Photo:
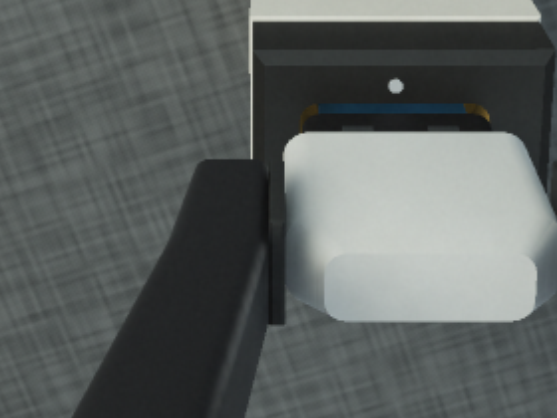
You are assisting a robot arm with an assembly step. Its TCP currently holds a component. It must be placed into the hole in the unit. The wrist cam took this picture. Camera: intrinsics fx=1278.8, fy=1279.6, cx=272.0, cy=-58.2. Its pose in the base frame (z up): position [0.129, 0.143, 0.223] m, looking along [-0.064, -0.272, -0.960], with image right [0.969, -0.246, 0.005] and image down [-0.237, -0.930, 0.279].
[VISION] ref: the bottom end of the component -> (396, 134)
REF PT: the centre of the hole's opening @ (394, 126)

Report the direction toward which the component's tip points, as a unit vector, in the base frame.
[0.00, -0.01, -1.00]
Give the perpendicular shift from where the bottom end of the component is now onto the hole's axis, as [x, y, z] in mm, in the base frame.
[0.0, 0.0, 0.0]
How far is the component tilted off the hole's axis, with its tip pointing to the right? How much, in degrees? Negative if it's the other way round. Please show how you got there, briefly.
Tip at (396, 134)
30 mm back along its center line: (419, 239)
If it were straight, that would be at (420, 241)
The difference has a component of 0.9 px to the left
At about 8.36 px/mm, that's 0.9 / 8.36 = 0.1 mm
Its back end leans asin(0.1 / 30) = 0° that way
Answer: 0
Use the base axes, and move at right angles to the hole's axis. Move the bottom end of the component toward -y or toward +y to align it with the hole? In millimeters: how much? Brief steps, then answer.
Move to the right ≈ 0.0 mm, along [1.00, -0.01, 0.00]
Move further from the camera ≈ 0.0 mm, along [-0.01, -1.00, 0.00]
y: 0.0 × -0.01 + 0.0 × -1.0 = 0.0 mm
Answer: 0.0 mm
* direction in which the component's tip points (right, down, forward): [0.00, -0.27, 0.96]
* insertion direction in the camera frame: [0.00, -0.28, 0.96]
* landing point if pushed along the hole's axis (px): (394, 127)
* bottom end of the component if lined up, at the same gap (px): (396, 134)
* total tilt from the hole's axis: 0°
